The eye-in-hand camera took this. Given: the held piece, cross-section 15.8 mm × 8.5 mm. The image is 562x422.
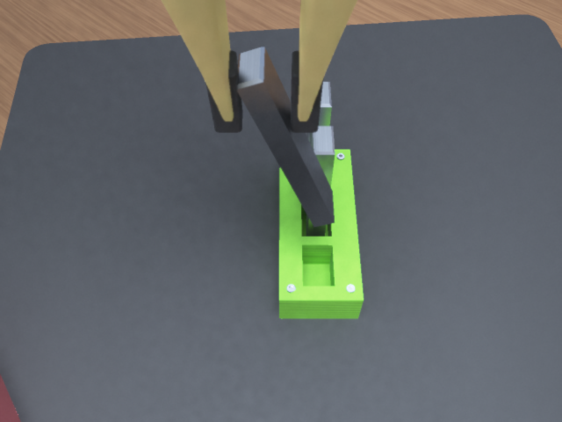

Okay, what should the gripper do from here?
Tilt the held piece's tail end 20° to the right, pivoting on its tip. Then push it straight in.

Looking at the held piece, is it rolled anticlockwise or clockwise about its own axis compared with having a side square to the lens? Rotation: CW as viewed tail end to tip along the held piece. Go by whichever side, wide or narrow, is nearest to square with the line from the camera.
Clockwise

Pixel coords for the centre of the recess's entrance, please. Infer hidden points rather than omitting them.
x=318, y=265

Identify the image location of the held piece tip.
x=324, y=210

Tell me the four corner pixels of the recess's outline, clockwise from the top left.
x=301, y=244, x=332, y=245, x=334, y=286, x=302, y=286

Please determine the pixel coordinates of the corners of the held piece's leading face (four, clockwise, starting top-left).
x=315, y=198, x=331, y=194, x=332, y=222, x=317, y=225

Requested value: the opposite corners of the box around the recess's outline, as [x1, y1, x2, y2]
[301, 244, 334, 286]

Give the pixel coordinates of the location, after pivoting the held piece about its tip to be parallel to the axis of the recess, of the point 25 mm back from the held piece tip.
x=328, y=171

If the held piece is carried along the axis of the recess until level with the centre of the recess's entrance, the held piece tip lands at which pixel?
x=318, y=263
